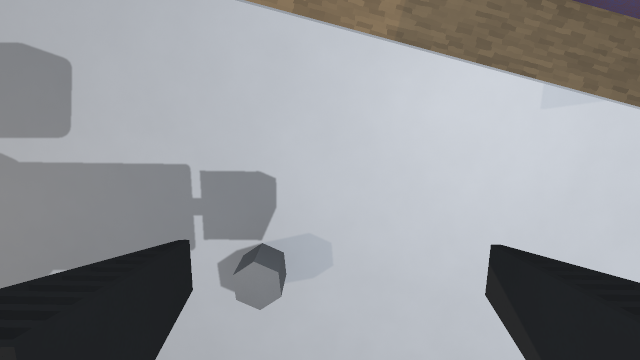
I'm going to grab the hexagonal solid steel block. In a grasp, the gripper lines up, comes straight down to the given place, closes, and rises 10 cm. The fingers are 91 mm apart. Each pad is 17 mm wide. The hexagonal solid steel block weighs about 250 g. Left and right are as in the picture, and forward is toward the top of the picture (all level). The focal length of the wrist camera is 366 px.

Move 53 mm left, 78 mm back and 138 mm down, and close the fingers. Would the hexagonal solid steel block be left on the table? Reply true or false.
false

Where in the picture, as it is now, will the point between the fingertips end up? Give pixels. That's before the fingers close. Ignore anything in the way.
(257, 282)

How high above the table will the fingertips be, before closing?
30 mm

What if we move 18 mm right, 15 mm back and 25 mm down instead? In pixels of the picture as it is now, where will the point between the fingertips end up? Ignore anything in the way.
(383, 275)

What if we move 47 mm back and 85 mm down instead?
(332, 278)

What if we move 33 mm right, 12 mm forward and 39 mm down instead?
(418, 196)

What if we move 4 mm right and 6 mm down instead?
(349, 259)
